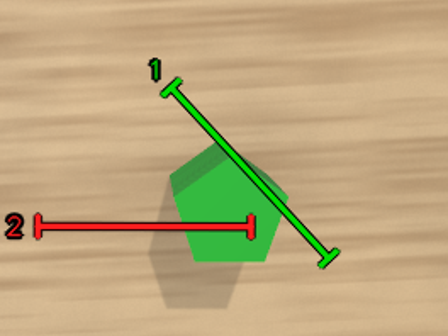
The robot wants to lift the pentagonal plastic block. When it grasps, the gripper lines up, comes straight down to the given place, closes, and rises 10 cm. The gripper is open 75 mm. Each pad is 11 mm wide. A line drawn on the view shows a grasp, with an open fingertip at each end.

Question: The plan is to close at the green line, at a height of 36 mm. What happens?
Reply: It's held firmly, and lifts cleanly.
